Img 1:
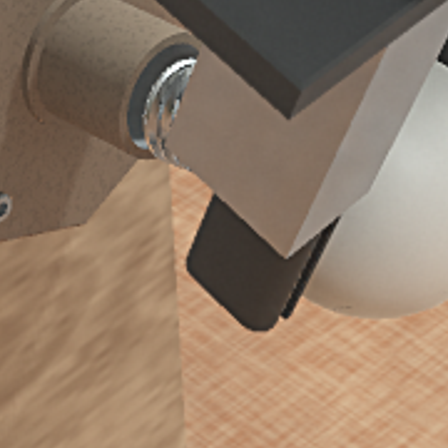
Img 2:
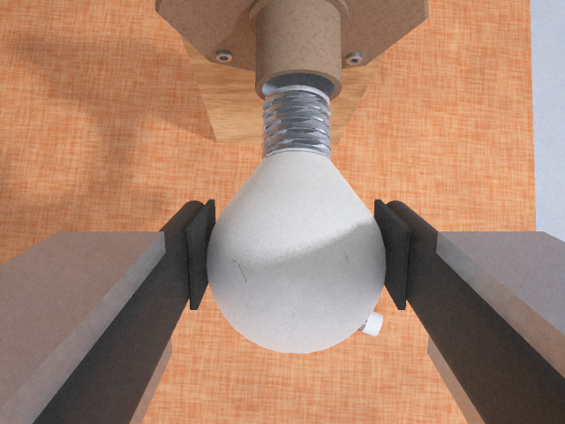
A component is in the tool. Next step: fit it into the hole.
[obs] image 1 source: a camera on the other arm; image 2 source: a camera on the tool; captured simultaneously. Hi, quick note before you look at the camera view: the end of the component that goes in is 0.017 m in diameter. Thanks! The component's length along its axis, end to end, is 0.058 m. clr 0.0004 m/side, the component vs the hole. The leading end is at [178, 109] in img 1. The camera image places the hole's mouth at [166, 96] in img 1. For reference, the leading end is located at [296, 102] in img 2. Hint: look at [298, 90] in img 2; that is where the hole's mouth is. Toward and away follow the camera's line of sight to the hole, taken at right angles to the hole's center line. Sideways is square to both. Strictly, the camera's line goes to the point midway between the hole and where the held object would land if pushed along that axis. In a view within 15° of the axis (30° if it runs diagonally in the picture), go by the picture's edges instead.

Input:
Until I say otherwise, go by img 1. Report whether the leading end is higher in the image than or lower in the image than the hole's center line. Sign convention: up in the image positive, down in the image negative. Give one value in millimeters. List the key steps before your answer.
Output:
Leading end at [178, 109], hole at [166, 96]
Gap along the axis ≈ 2.8 mm
Pushed straight in, it lands at [165, 102]
Its miss has a component of 6.2 px down in the image
Scale that way ≈ 6.46 px/mm
Offset = 6.2 / 6.46 = 1.0 mm
=> -1.0
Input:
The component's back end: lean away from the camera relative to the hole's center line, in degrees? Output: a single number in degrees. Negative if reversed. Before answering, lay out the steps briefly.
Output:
If it were straight, the component would be seen about 55° from end-on
It's seen about 49° from end-on
Its back end leans 55 - 49 = 6° towards the camera, so its leading end points away from the camera
=> -6
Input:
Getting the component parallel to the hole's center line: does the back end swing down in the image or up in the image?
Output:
down
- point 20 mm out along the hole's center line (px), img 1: [264, 144]
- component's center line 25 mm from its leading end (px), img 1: [299, 153]
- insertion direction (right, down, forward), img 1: [-0.73, -0.30, 0.61]
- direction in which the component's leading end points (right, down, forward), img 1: [-0.70, -0.18, 0.68]
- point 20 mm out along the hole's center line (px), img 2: [298, 169]
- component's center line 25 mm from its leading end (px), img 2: [296, 199]
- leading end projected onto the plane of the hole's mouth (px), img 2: [296, 91]
